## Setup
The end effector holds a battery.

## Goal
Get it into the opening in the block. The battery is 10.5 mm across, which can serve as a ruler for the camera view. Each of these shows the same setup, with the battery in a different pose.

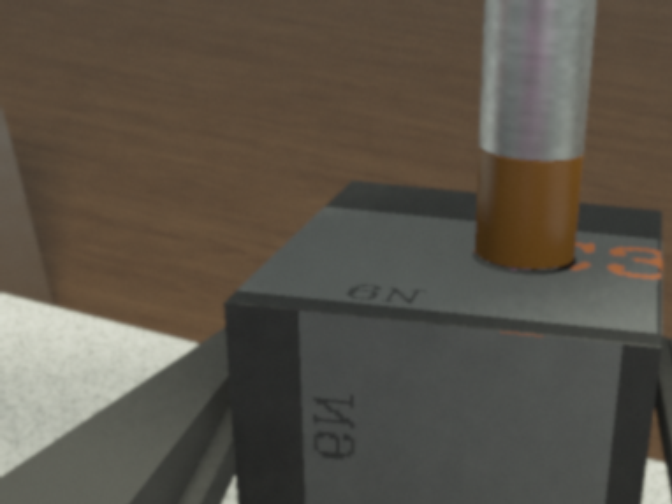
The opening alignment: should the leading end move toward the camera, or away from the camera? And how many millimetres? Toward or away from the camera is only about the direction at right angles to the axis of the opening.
0.0 mm
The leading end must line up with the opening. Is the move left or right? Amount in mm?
0.0 mm
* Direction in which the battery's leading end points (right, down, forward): [-0.08, 0.89, 0.45]

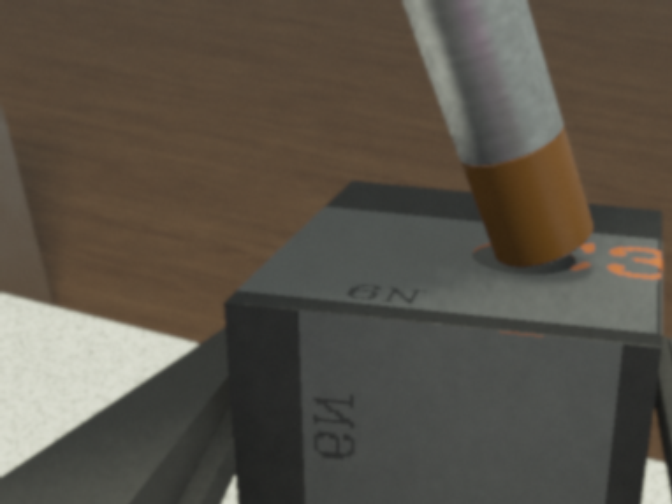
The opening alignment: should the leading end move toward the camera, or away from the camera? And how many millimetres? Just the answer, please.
Away, 2.9 mm
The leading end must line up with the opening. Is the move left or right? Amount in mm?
Left, 2.0 mm
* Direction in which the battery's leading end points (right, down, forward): [0.28, 0.78, 0.55]

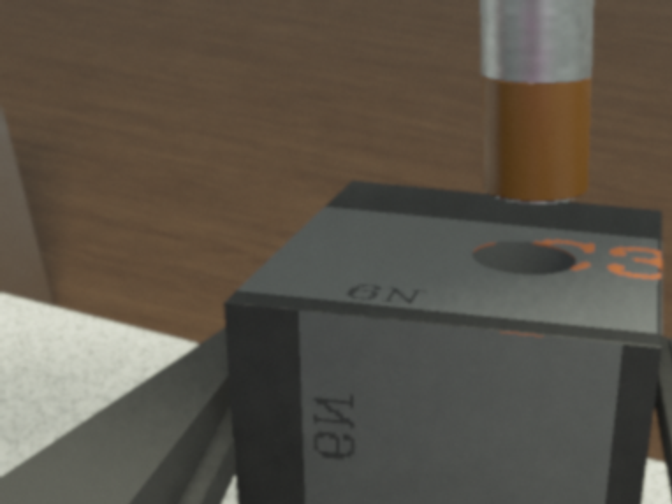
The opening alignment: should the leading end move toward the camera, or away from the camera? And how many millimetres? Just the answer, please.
Away, 2.2 mm
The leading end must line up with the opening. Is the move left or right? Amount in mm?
Left, 0.7 mm
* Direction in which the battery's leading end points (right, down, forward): [-0.02, 0.90, 0.44]

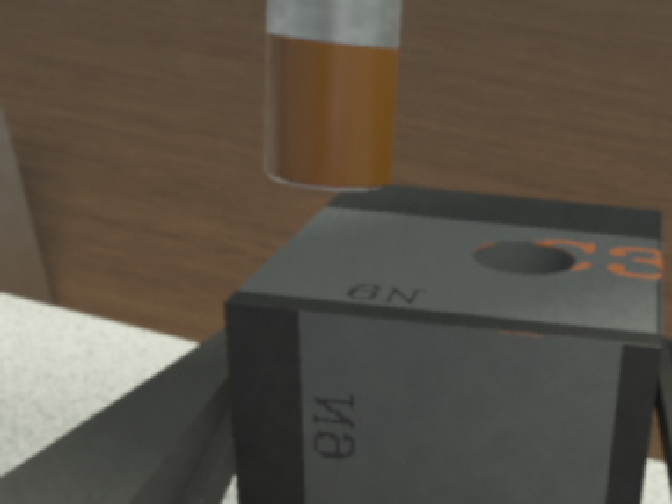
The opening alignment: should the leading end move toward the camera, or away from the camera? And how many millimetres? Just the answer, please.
Away, 16.5 mm
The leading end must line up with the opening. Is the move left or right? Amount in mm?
Right, 18.6 mm
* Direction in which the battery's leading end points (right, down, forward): [-0.12, 0.93, 0.35]

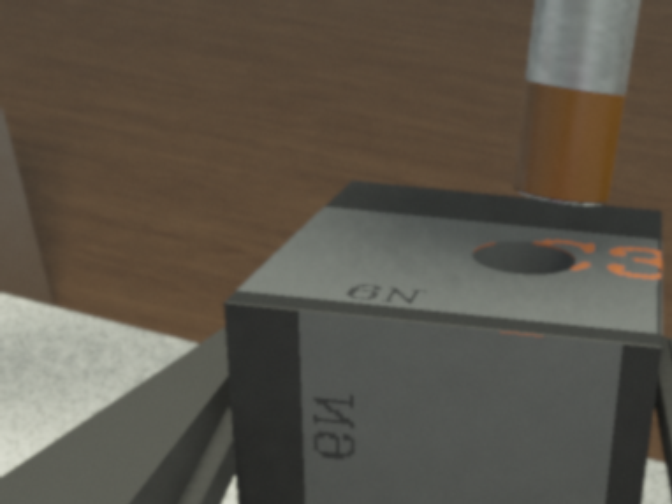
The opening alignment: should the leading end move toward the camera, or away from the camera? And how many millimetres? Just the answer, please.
Toward, 5.2 mm
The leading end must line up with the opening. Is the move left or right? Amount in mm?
Left, 3.3 mm
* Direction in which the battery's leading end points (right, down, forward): [-0.14, 0.93, 0.35]

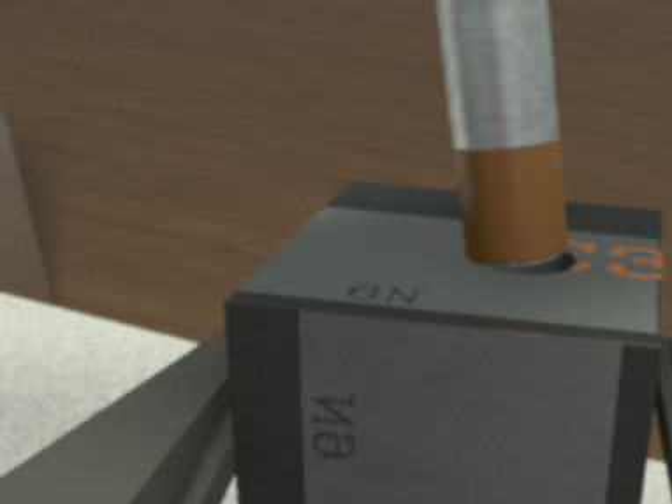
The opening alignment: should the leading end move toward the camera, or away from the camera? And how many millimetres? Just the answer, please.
Away, 3.0 mm
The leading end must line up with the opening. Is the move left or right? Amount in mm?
Right, 0.7 mm
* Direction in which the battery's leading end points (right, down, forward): [0.09, 0.93, 0.35]

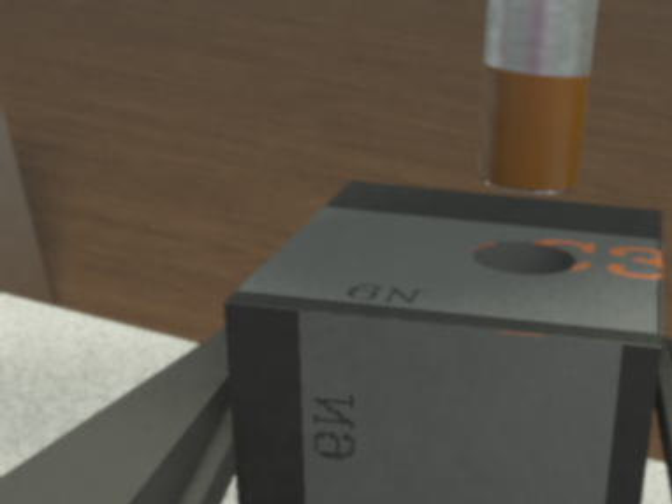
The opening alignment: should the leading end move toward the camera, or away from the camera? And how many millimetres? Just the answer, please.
Toward, 1.4 mm
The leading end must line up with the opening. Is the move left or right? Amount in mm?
Right, 0.3 mm
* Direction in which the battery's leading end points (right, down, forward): [-0.11, 0.89, 0.44]
